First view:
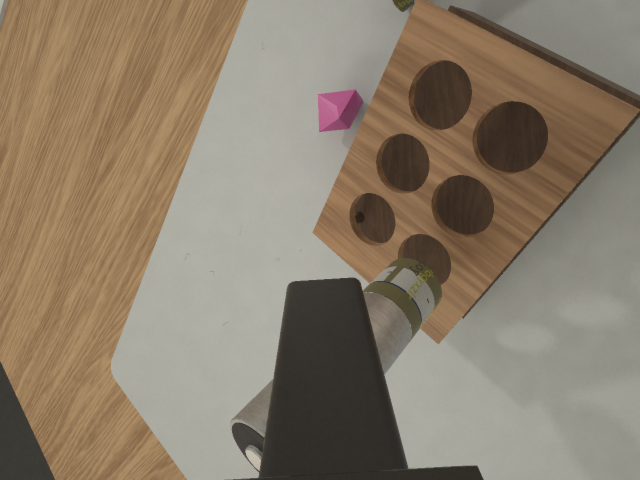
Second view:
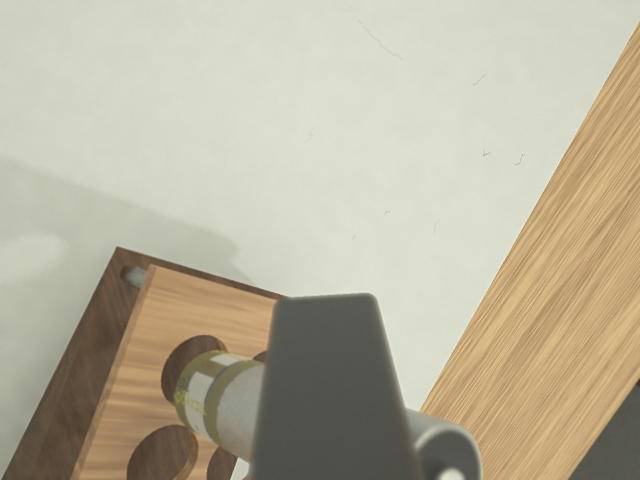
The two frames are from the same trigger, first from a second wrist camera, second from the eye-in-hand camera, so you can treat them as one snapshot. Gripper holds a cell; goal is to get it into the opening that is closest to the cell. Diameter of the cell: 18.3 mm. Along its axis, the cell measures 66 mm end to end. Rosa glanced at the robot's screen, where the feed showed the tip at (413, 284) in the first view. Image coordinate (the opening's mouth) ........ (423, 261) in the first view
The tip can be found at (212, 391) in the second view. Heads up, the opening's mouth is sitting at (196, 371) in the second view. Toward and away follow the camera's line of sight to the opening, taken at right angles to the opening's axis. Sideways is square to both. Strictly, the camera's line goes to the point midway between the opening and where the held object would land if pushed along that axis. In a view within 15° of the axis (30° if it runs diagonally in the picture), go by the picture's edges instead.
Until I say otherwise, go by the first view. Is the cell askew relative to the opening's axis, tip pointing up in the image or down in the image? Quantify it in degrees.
Up, 8 degrees
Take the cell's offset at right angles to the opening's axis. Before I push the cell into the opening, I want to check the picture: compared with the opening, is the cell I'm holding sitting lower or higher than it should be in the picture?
lower
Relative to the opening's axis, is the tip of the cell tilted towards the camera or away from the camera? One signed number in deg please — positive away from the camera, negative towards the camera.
-8
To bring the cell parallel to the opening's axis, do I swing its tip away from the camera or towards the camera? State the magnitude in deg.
Away, 8 degrees
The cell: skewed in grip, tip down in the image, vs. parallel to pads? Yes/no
No
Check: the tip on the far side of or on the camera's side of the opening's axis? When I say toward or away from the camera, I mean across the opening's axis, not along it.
Camera's side
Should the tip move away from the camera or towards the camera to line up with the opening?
Away
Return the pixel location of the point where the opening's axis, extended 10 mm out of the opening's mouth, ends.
(408, 272)
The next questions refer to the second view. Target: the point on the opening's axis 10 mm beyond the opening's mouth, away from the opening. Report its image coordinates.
(218, 387)
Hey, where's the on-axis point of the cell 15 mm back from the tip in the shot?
(248, 406)
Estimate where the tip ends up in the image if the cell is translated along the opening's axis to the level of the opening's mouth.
(183, 369)
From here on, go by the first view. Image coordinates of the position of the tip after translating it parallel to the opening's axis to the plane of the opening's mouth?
(432, 269)
